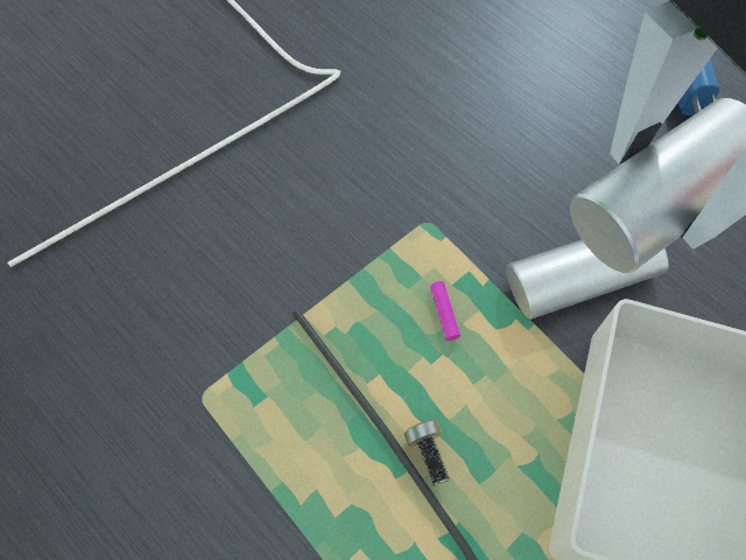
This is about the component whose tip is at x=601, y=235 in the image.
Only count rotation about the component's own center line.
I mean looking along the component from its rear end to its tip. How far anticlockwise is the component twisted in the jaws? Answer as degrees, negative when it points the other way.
11

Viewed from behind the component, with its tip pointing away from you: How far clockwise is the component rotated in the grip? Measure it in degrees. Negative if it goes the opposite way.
-11

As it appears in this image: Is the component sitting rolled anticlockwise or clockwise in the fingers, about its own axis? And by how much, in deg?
11° clockwise
